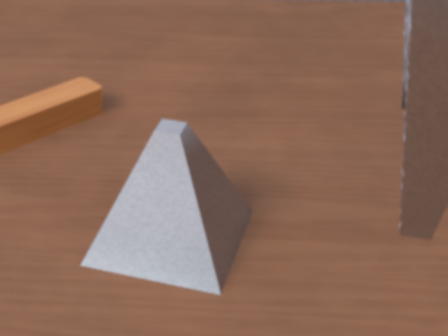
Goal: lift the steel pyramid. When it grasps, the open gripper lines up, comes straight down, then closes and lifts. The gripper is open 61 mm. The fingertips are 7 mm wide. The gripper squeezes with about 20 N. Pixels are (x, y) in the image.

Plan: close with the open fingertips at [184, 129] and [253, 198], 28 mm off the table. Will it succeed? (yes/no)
no
